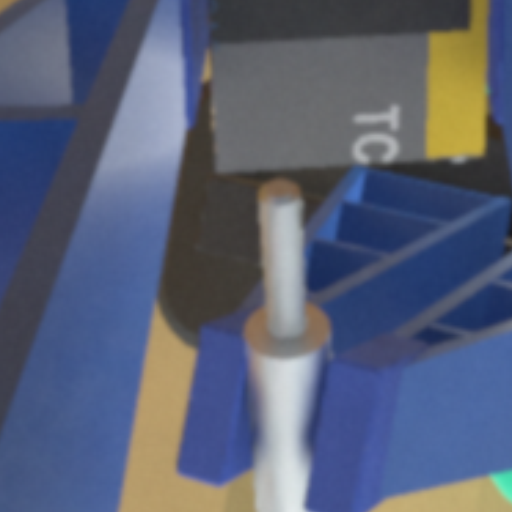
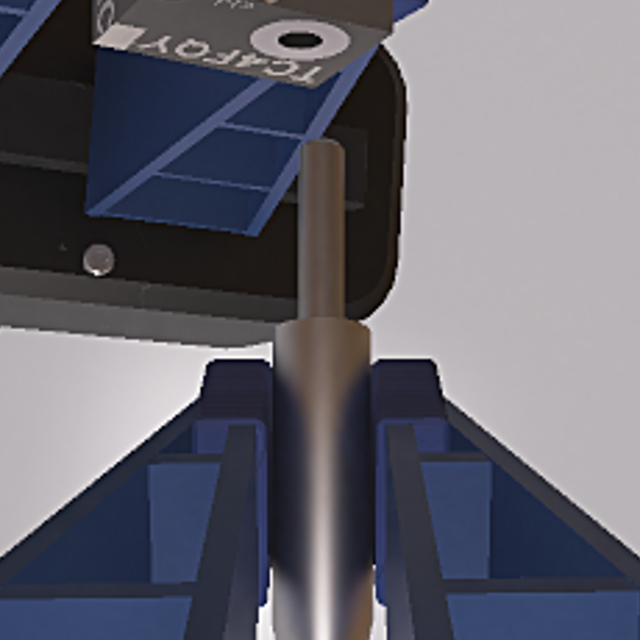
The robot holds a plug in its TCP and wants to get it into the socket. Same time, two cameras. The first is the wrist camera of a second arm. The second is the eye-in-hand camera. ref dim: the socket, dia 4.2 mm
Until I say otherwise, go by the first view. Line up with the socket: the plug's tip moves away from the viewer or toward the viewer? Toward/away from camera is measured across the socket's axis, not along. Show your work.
The first view: tip at (279, 188), socket at (287, 106)
The second view: tip at (321, 143), socket at (300, 40)
Let g be the gap along the axis, d the offset away from the first view's camera, and s the offset to the right in the first view
s ≈ -0.9 mm
In the first view it looks 7.9 mm out along the axis: 0.85 g - 0.53 d = 7.9
In the second view it looks 1.9 mm across the axis (right is positive): 0.4 d - 0.91 s = 1.9
Solving: g = 11.0 mm, d = 2.7 mm
So: toward

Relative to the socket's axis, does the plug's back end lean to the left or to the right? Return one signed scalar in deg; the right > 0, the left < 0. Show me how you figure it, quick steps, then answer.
Tip at (279, 188)
30 mm back along its center line: (291, 416)
If it were straight, that would be at (284, 427)
The difference has a component of 8.2 px to the right
At about 9.58 px/mm, that's 8.2 / 9.58 = 0.9 mm
Its back end leans asin(0.9 / 30) = 2° that way, so its tip points to the left
So: +2

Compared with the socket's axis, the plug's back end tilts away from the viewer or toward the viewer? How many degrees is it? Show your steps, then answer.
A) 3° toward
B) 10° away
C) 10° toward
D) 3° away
Tip at (279, 188)
30 mm back along its center line: (291, 416)
If it were straight, that would be at (284, 427)
The difference has a component of 10.5 px away from the viewer
At about 6.66 px/mm, that's 10.5 / 6.66 = 1.6 mm
Its back end leans asin(1.6 / 30) = 3° that way, so its tip points toward the viewer
So: D
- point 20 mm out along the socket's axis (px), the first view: (289, 280)
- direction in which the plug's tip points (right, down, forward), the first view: [-0.02, -0.88, -0.47]
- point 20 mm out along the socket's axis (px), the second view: (301, 244)
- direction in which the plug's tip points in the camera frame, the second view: [-0.02, -0.96, 0.28]
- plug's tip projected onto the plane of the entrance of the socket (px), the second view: (320, 31)
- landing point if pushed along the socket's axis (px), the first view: (277, 90)
